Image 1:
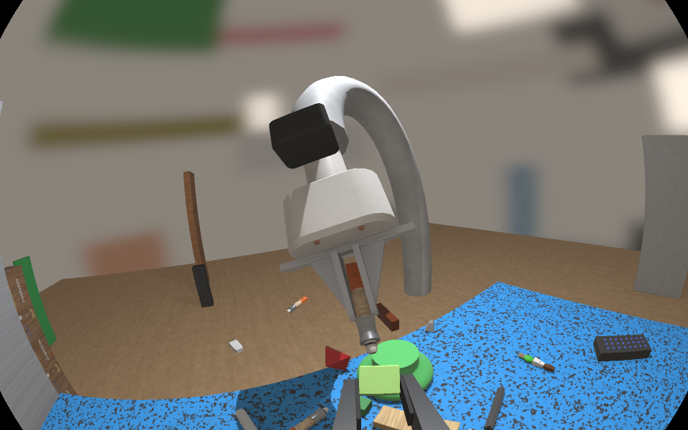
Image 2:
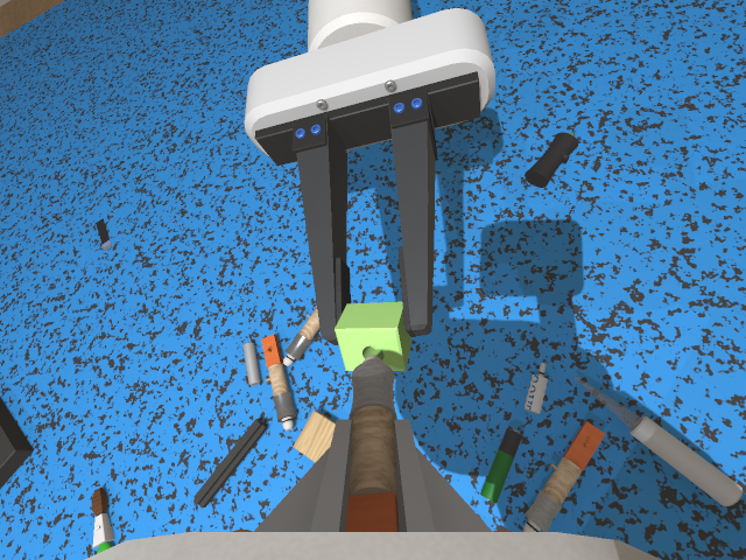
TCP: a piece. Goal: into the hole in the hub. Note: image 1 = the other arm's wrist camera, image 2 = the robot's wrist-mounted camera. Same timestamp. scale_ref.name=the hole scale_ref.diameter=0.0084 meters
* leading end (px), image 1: (372,353)
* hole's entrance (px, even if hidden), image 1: (377,368)
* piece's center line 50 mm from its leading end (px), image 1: (358,291)
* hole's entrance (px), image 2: (373,354)
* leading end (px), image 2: (373,360)
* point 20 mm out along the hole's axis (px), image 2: (360,393)
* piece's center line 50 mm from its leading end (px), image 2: (373,502)
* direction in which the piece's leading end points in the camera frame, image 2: [0.00, -0.50, 0.87]
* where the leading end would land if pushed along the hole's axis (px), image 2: (378,343)
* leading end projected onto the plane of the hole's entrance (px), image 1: (372,367)
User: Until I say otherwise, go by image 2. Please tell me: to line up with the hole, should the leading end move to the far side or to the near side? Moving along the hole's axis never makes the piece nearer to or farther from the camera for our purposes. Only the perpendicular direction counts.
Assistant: far side
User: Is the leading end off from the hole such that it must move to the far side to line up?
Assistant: yes
